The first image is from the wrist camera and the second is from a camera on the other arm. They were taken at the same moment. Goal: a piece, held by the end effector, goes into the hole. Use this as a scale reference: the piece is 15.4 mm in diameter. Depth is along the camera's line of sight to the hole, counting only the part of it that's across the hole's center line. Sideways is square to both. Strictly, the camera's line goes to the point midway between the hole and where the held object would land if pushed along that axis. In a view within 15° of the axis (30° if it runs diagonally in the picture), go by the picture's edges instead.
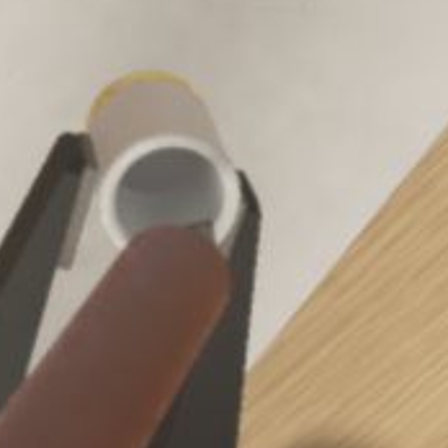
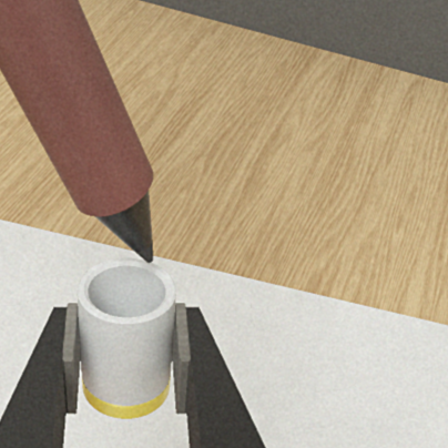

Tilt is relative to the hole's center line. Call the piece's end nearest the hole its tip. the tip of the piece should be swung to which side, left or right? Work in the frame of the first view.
left

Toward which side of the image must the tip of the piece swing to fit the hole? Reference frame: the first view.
Left

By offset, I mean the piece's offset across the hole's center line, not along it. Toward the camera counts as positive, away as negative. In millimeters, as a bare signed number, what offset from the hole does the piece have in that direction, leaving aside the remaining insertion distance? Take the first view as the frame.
-2
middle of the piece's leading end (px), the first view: (207, 225)
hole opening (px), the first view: (170, 201)
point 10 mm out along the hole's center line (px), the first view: (179, 227)
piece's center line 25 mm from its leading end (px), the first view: (162, 294)
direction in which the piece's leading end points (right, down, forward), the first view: [0.37, -0.48, 0.80]
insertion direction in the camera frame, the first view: [0.00, -0.51, 0.86]
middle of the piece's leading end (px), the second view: (150, 260)
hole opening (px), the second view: (126, 287)
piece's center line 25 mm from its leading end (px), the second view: (102, 164)
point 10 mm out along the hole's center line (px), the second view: (127, 249)
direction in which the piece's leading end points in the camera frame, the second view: [0.35, 0.67, 0.65]
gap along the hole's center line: 7 mm
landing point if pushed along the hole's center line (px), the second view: (149, 287)
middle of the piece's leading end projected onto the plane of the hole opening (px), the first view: (200, 206)

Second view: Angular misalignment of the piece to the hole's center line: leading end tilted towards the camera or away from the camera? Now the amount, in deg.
6 degrees away

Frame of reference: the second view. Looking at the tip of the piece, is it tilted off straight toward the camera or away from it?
Away
